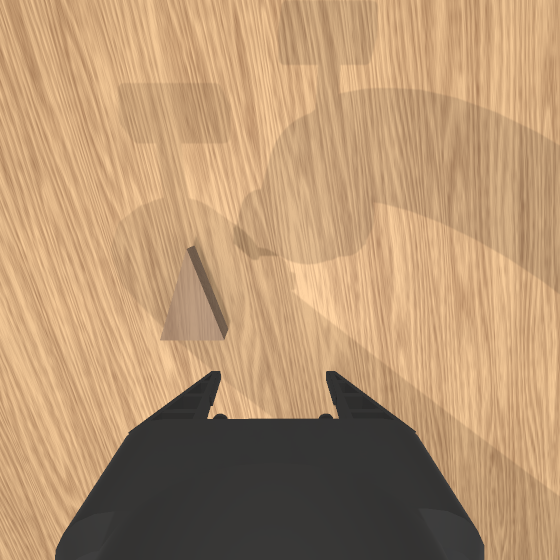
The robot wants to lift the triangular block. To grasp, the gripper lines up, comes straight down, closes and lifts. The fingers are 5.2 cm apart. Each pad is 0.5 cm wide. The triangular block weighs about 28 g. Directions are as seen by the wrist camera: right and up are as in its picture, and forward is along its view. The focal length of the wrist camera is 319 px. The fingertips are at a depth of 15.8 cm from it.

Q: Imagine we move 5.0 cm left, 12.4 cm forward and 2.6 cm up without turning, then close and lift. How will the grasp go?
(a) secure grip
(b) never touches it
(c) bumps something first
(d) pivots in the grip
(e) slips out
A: c

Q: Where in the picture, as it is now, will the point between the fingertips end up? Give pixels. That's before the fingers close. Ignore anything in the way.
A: (220, 303)

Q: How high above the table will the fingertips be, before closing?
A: -0.5 cm

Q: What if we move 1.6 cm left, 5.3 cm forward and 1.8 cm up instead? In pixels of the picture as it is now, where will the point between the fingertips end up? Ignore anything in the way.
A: (250, 324)

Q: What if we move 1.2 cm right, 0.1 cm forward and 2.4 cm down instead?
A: (298, 421)

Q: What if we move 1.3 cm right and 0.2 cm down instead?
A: (300, 379)

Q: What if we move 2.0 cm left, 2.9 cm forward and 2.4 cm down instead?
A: (241, 401)

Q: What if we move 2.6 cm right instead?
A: (325, 375)

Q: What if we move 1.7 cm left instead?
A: (238, 375)

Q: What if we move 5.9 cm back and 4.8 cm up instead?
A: (269, 276)

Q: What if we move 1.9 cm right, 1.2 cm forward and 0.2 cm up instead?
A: (310, 365)
